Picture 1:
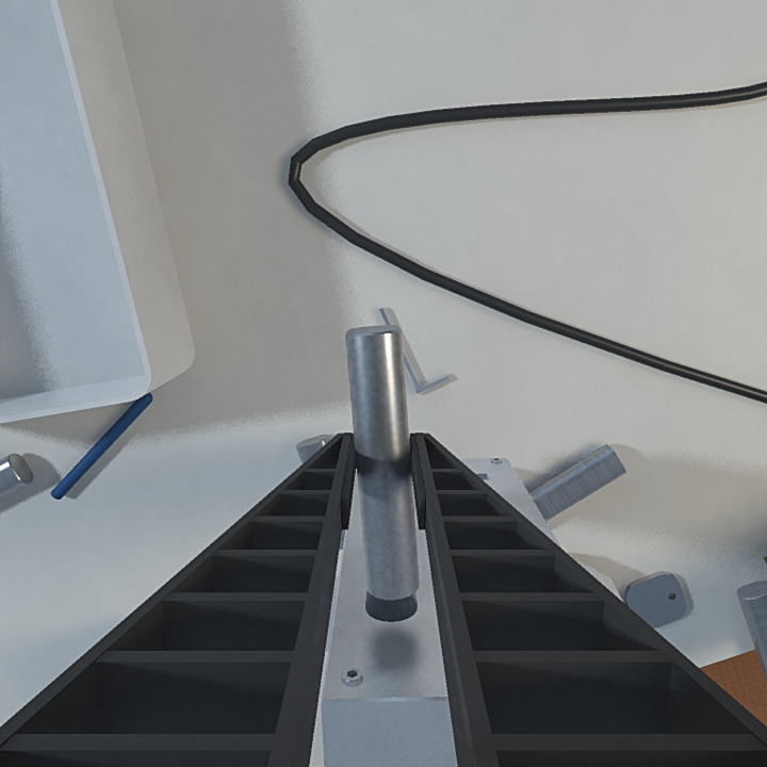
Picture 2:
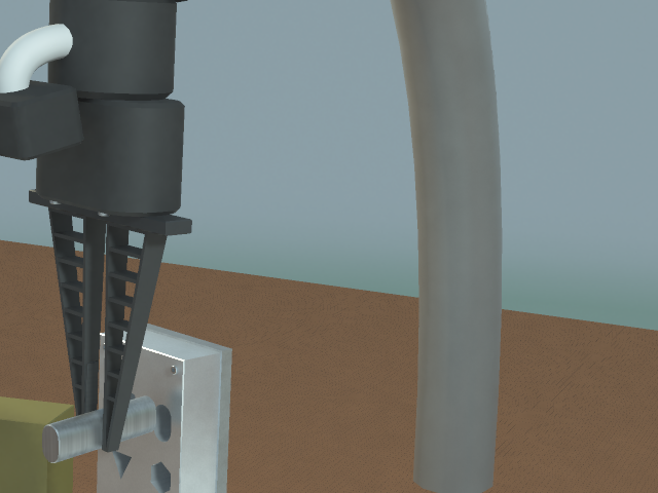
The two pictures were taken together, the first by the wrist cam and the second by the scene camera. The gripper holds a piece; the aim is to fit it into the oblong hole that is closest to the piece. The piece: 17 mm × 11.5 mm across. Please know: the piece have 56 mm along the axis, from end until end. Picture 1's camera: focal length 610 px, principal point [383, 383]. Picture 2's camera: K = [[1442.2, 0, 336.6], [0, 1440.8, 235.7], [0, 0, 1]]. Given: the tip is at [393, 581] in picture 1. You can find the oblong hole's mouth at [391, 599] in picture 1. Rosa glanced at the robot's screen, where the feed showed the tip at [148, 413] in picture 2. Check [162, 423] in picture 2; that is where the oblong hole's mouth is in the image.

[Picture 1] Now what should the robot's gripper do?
Swing the piece's rear end 3 degrees right, pivoting on its tip. Move the piece 0.5 mm left and 6.0 mm farther from the camera. Then slide it straight in.

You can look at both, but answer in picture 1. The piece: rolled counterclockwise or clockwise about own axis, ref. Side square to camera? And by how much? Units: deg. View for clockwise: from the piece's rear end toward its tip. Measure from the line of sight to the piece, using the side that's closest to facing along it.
1 degree clockwise
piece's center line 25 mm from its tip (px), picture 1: [384, 473]
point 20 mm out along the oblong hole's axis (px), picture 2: [128, 431]
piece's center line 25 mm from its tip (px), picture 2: [106, 426]
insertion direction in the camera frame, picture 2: [0.68, -0.10, 0.73]
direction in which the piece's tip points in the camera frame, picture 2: [0.64, -0.14, 0.76]
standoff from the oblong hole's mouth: 8.3 mm
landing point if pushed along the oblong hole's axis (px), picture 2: [162, 410]
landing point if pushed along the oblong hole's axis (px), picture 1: [394, 614]

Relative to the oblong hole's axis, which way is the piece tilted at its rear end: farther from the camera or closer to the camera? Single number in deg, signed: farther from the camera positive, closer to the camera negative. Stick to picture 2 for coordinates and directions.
-2

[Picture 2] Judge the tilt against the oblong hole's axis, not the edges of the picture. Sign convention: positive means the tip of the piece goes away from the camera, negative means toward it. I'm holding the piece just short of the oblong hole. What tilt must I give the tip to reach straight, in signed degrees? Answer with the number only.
-2
